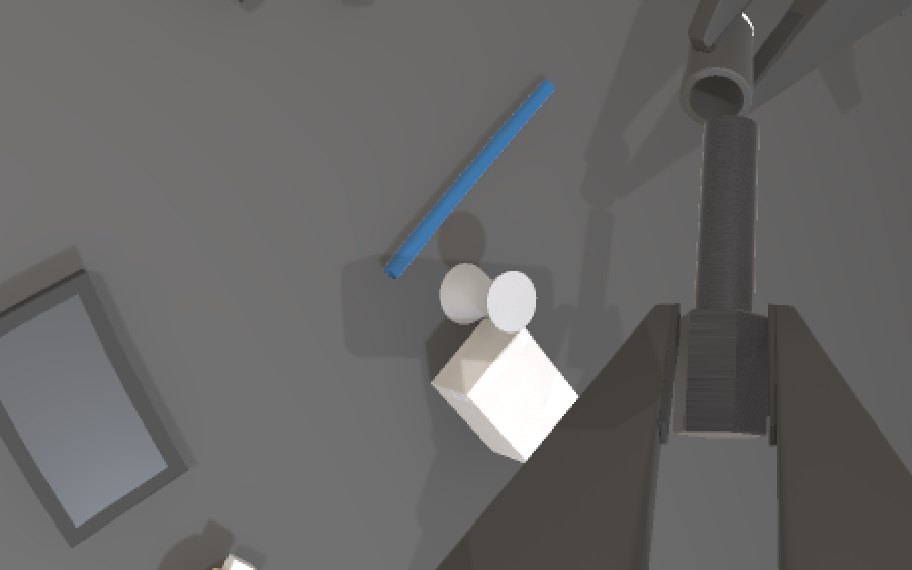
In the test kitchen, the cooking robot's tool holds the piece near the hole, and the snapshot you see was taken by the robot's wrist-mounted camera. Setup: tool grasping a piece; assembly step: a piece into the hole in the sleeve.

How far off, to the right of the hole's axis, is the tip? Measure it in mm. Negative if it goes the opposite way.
+4
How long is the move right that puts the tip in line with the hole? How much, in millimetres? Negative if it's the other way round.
-4
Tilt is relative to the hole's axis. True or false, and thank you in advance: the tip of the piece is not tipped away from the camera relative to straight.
True
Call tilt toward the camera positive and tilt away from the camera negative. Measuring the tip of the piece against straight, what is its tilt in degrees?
+29.7°
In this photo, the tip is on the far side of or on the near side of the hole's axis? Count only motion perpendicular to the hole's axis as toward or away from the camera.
Far side
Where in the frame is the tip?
(731, 127)
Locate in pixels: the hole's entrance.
(716, 99)
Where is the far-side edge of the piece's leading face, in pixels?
(730, 139)
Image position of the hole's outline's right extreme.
(744, 101)
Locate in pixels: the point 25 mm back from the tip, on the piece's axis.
(726, 234)
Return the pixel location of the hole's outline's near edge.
(717, 75)
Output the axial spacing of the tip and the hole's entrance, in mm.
7
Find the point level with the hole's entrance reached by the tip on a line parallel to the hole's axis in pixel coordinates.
(732, 110)
